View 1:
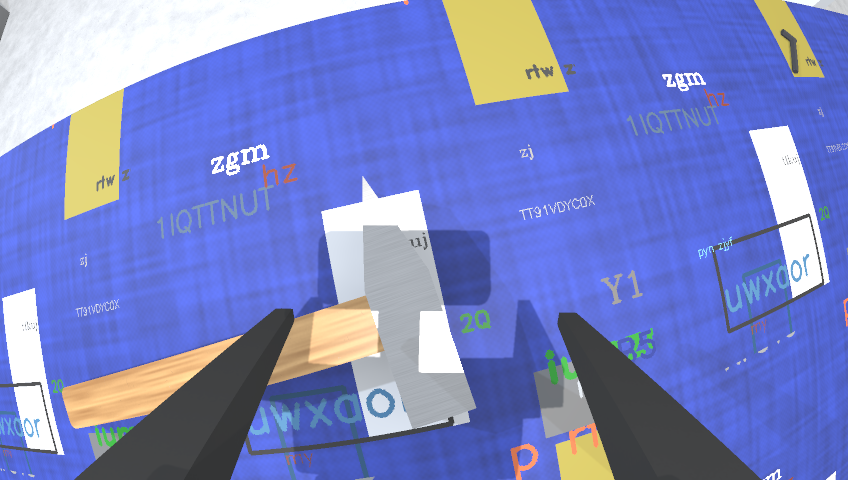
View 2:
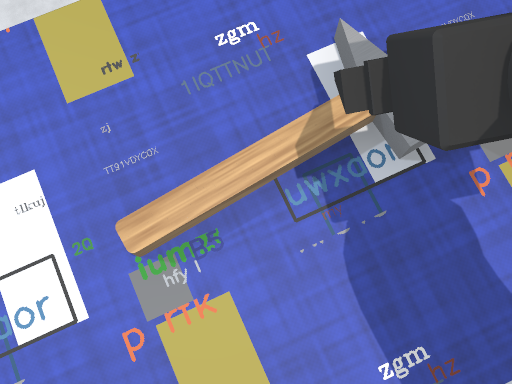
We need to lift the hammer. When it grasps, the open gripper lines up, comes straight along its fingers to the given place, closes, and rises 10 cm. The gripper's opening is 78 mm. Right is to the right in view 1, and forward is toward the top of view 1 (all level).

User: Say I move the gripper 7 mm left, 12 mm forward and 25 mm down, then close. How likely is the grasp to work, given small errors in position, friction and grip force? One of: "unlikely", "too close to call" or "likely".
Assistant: too close to call

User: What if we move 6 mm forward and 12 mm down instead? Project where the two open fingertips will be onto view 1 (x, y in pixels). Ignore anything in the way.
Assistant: (305, 294) and (546, 297)

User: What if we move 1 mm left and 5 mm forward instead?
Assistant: (292, 296) and (556, 300)

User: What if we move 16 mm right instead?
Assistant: (347, 315) and (607, 315)

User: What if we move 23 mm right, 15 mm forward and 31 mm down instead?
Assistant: (382, 270) and (588, 272)
